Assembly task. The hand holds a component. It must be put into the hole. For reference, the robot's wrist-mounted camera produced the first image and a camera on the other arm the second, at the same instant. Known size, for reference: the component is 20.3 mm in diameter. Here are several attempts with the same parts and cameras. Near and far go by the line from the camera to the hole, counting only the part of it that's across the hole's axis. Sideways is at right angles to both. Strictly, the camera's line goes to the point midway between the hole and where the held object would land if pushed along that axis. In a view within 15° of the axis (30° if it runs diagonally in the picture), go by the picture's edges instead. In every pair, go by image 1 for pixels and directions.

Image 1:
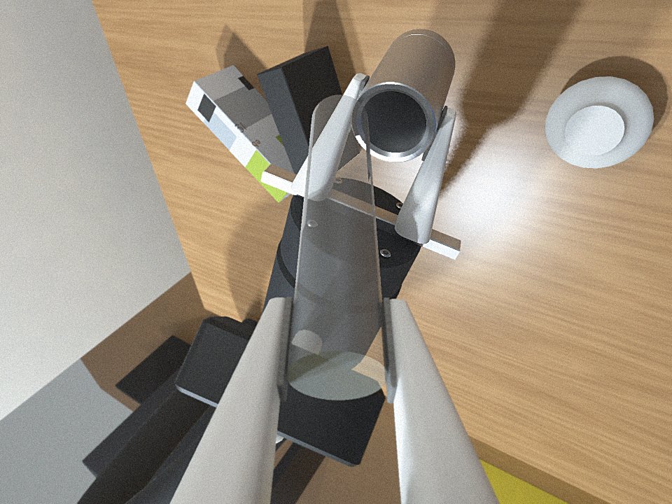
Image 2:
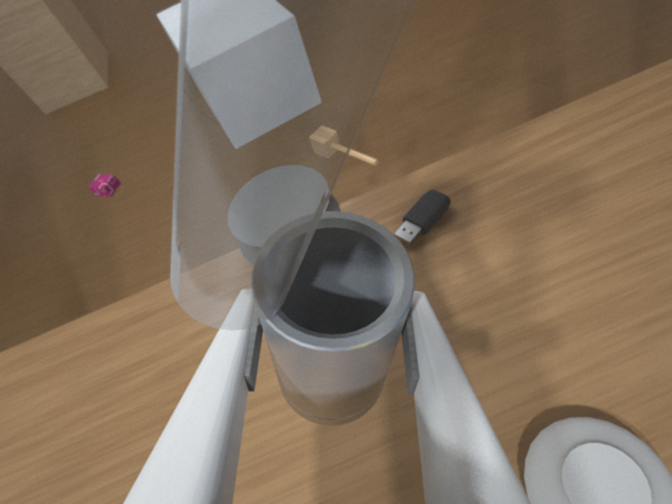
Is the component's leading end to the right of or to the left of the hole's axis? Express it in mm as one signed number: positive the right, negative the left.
-17

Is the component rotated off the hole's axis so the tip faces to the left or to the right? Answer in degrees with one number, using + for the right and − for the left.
-16

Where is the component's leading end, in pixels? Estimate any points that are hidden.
(339, 120)

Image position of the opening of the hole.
(392, 125)

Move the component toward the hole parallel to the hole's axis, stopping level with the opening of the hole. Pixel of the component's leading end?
(342, 116)

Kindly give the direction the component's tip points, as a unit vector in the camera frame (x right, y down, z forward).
[0.01, -0.72, 0.69]

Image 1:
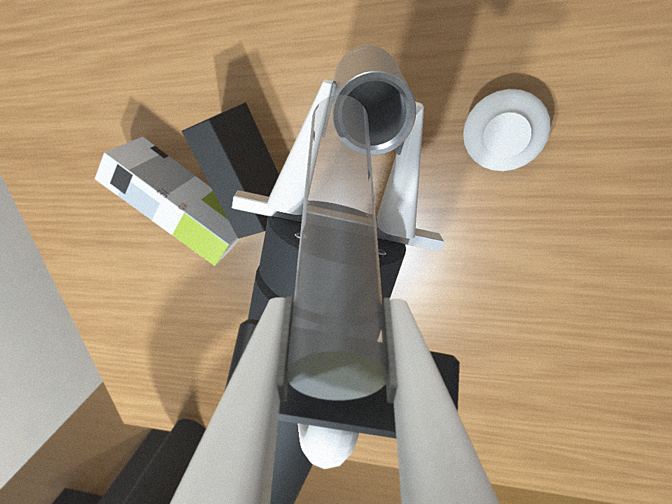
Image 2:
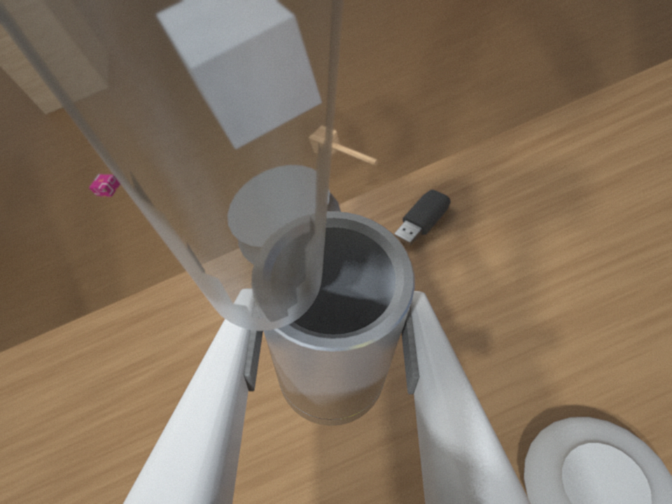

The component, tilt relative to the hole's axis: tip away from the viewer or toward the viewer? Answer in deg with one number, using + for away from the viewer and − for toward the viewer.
-12

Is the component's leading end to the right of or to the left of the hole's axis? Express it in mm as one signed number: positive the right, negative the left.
-13

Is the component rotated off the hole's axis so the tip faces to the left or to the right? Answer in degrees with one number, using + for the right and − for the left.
2

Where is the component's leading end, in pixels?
(339, 120)

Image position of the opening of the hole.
(374, 115)

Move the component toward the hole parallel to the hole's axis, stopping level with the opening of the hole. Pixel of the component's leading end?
(339, 116)

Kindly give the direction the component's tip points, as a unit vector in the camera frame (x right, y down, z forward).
[0.01, -0.72, 0.69]

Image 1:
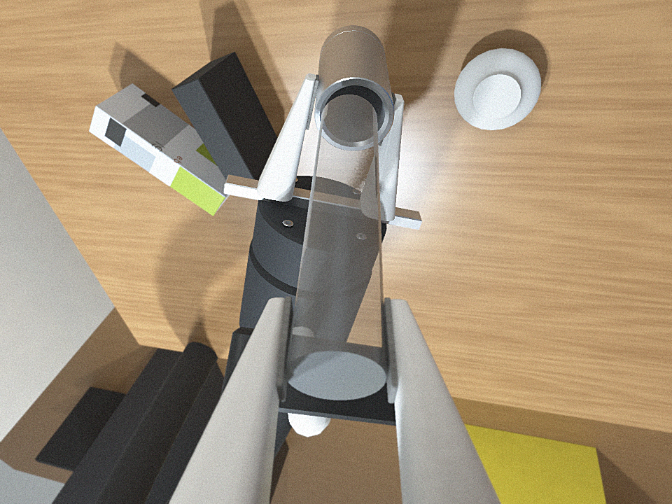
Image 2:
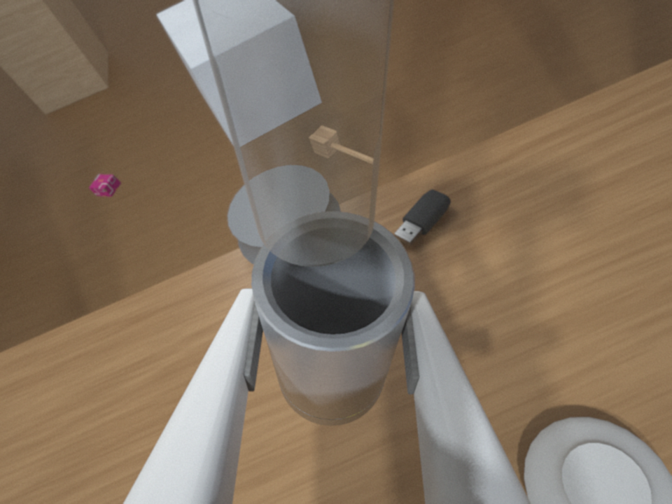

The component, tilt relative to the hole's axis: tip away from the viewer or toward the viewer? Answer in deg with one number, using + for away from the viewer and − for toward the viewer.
0

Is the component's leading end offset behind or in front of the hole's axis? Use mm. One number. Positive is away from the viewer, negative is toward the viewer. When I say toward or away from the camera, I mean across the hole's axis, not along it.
-5

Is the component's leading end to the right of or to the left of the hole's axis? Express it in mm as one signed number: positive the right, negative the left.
-2

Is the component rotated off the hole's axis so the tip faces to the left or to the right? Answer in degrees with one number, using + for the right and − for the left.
2

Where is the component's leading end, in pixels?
(349, 119)

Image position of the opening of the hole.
(354, 117)

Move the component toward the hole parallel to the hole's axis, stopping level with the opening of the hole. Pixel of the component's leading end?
(348, 105)

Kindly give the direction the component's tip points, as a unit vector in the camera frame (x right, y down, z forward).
[0.05, -0.72, 0.69]
